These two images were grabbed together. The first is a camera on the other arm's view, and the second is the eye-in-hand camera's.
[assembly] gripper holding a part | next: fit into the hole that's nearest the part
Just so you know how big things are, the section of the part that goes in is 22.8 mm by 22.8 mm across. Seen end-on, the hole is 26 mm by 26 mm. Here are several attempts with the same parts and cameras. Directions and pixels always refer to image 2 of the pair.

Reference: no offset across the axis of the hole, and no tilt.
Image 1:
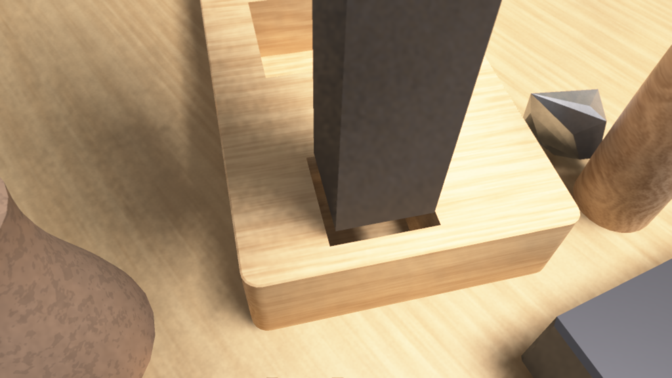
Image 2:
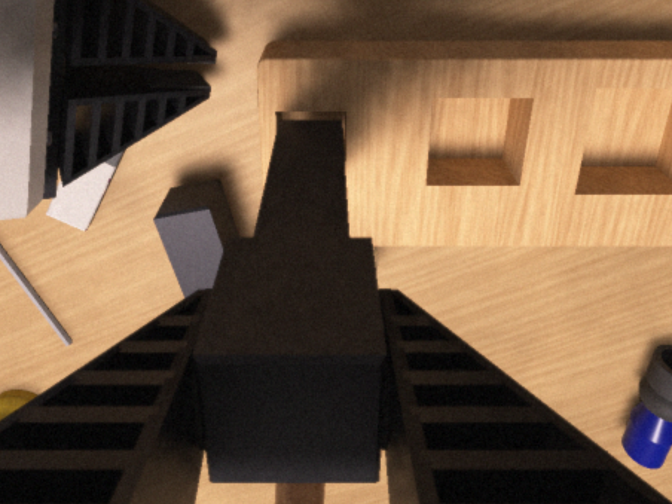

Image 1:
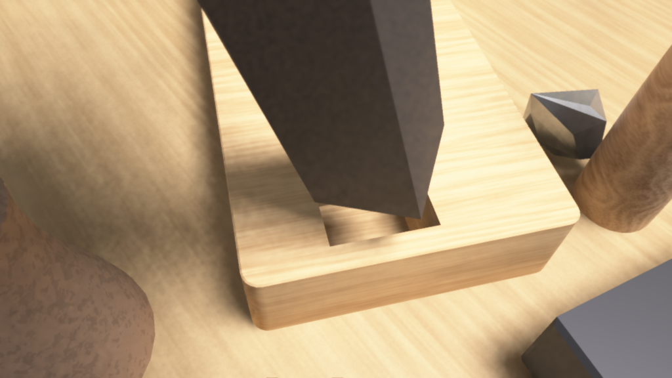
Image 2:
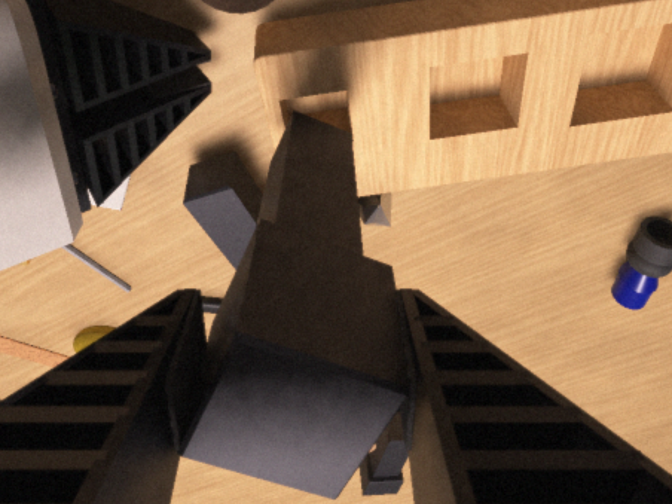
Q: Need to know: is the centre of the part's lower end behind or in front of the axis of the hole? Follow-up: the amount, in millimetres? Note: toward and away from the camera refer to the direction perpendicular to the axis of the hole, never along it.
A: behind, 0.5 mm
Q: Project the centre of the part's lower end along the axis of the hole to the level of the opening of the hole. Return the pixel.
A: [308, 123]
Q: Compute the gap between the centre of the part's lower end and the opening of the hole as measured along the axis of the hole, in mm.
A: 13.1 mm

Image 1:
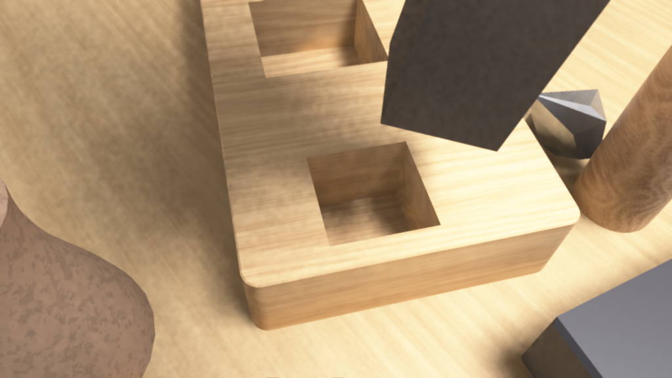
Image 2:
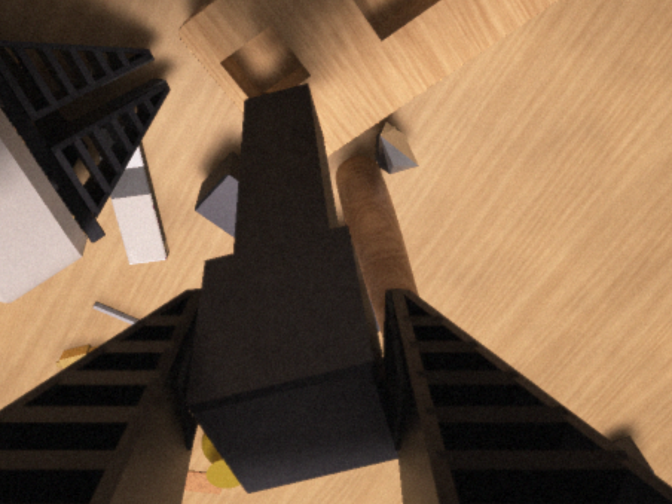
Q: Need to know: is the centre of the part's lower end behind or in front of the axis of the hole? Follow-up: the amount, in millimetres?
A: behind, 9.2 mm
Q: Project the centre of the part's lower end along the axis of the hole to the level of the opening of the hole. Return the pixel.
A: [284, 91]
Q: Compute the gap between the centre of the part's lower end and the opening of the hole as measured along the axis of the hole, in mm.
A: 27.2 mm

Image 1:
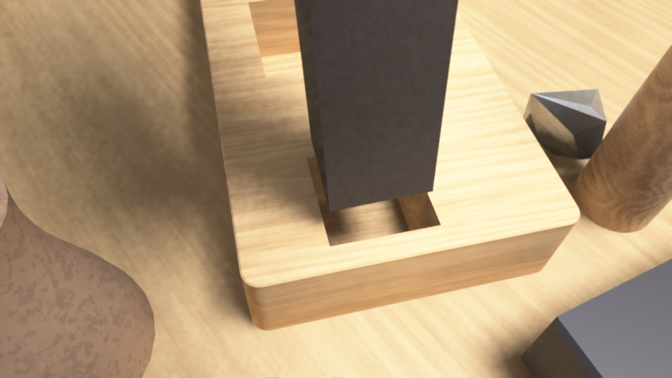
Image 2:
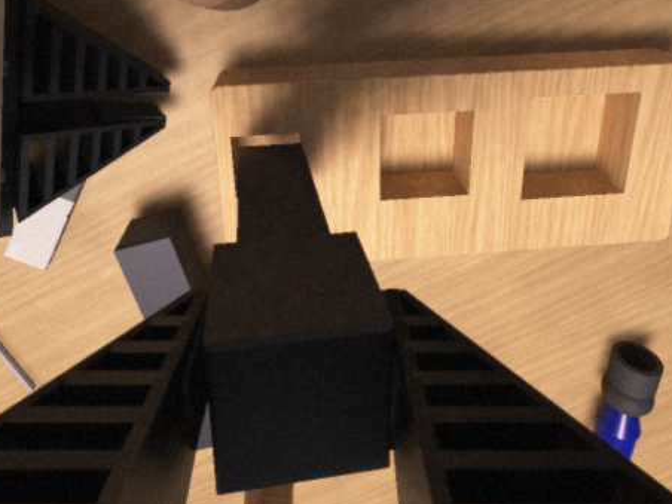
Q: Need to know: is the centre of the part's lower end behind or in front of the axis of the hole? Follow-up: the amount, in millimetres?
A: in front, 0.7 mm
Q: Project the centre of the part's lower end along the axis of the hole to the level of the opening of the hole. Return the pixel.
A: [271, 164]
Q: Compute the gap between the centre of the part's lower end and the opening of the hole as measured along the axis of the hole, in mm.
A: 6.4 mm

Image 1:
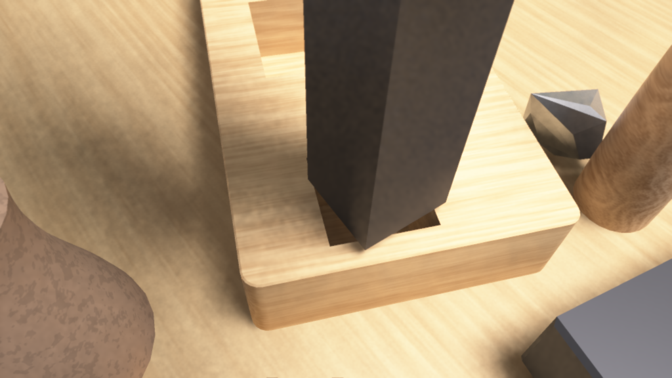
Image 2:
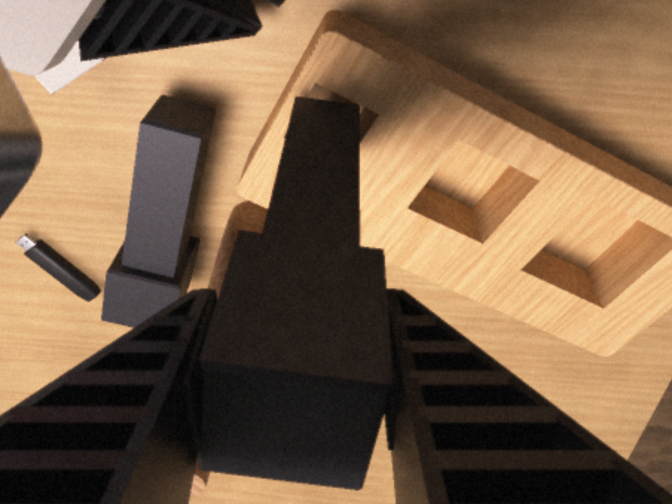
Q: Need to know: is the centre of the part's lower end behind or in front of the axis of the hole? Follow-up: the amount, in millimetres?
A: in front, 0.6 mm
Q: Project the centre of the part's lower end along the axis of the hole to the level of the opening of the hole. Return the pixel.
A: [324, 124]
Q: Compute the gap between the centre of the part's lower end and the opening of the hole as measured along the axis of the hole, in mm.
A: 1.7 mm

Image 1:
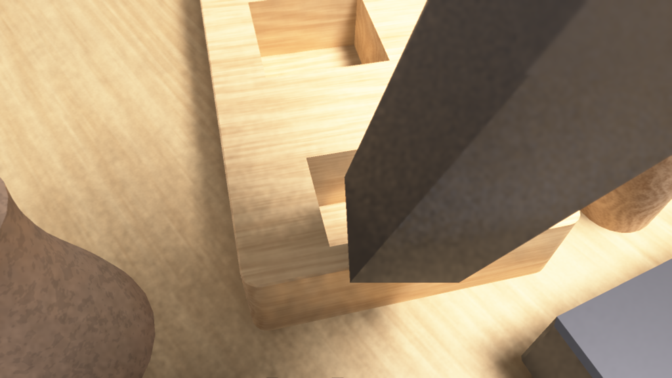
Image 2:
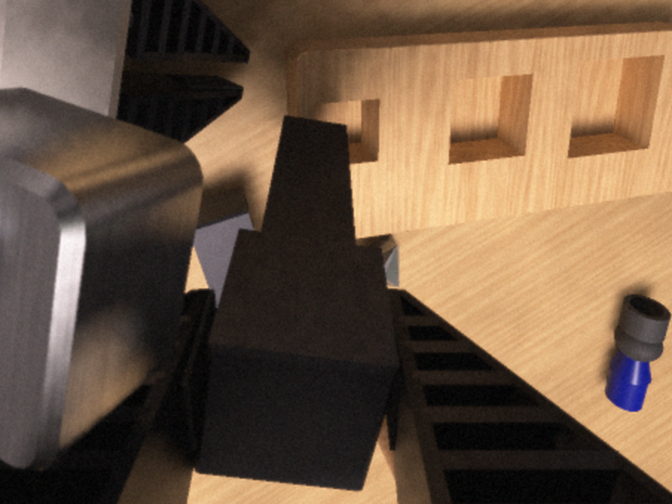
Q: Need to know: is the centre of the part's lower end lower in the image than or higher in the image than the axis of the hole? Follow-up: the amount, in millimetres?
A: lower, 1.4 mm
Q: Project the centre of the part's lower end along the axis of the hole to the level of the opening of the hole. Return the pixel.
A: [307, 140]
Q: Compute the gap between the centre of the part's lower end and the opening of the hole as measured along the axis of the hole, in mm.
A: 6.4 mm
